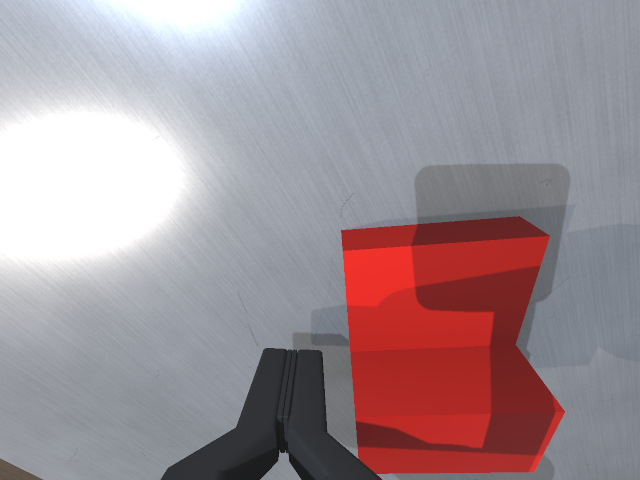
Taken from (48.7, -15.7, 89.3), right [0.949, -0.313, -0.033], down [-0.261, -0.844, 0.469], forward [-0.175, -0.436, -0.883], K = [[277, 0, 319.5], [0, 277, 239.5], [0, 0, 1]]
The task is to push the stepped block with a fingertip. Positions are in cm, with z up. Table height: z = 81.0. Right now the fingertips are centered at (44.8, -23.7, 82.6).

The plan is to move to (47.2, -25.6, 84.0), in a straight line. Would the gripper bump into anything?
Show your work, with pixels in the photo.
Path of the gripper's tip: (293, 367) to (376, 429)
Height above the table: 1.6 cm to 3.0 cm
After 1.2 cm, a finger hits the stepped block at (357, 422).
Answer: Yes

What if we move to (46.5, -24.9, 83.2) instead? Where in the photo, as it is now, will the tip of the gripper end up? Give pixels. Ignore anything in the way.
(347, 394)

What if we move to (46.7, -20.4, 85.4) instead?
(306, 363)

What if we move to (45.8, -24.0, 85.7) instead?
(318, 471)

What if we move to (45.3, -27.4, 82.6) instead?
(336, 421)
